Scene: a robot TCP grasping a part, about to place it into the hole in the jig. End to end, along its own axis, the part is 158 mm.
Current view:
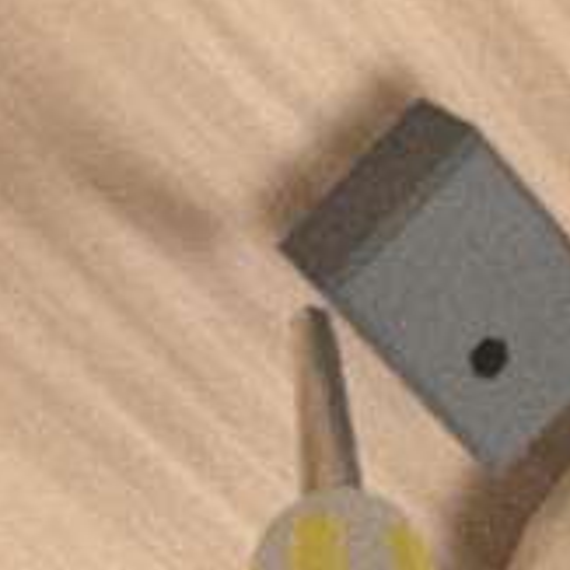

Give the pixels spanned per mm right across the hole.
6.7
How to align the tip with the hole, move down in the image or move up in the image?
Down
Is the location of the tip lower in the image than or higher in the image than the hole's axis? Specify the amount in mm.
5.0 mm higher
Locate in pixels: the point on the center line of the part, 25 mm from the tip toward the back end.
(318, 376)
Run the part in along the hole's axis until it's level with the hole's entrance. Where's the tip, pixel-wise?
(309, 323)
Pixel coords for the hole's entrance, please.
(489, 358)
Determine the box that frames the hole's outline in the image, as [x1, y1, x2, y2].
[470, 336, 509, 379]
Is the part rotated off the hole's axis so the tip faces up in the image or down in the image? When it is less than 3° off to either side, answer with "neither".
Down
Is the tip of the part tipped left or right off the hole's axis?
Right
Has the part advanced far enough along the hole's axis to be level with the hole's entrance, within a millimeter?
Yes
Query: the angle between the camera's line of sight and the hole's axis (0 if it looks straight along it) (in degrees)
31.5
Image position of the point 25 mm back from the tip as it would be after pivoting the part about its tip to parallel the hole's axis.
(379, 395)
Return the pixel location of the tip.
(312, 325)
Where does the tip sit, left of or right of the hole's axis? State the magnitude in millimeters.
26.5 mm left
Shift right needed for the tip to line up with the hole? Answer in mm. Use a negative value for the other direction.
+26.5
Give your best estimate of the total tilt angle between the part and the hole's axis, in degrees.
17.8
